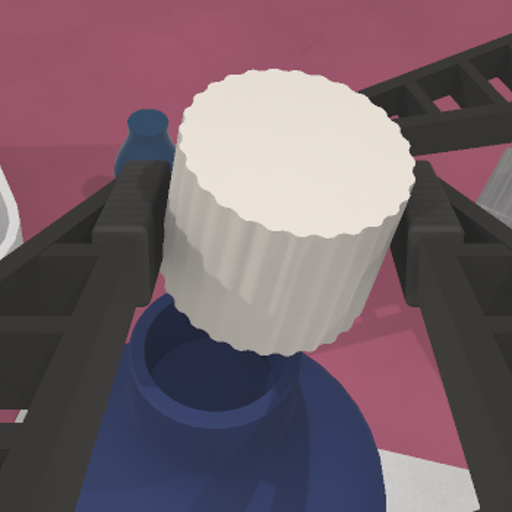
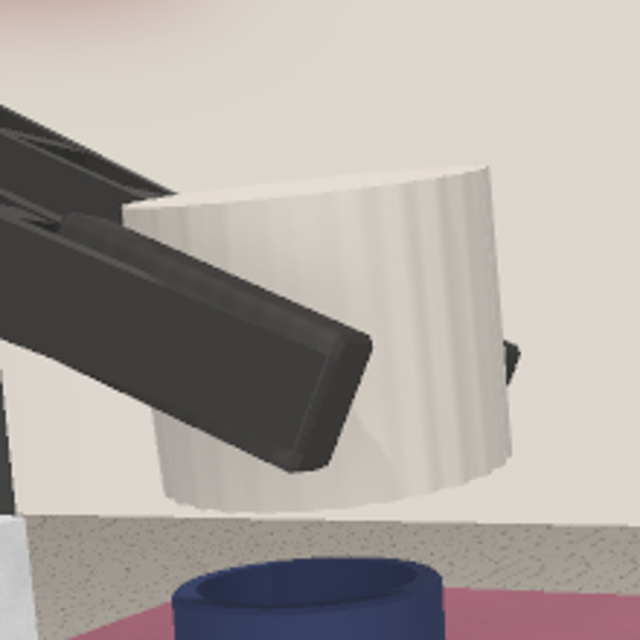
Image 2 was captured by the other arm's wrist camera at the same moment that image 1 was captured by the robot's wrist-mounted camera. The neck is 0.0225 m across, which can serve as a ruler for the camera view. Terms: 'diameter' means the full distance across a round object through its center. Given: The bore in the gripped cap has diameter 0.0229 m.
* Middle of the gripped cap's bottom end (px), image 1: (265, 264)
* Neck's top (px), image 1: (215, 347)
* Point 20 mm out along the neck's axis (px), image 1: (222, 245)
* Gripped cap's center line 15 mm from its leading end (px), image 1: (288, 183)
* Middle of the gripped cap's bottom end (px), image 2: (337, 468)
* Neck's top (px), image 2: (306, 580)
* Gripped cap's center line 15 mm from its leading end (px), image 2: (315, 271)
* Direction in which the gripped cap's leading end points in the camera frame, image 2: [0.10, 0.95, 0.30]
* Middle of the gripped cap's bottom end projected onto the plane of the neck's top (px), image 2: (346, 596)
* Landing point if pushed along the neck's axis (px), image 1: (259, 312)

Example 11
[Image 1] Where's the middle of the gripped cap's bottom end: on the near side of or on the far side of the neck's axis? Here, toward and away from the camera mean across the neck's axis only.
Far side

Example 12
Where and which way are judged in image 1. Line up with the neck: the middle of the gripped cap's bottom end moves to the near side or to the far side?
Near side

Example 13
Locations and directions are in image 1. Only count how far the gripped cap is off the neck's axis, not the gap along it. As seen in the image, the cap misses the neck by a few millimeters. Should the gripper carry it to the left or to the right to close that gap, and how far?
To the left, 5.3 mm

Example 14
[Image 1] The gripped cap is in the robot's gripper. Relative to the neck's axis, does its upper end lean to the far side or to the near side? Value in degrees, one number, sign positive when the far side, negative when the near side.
0

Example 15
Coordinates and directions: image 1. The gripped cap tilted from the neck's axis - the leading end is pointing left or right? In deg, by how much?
Left, 6°
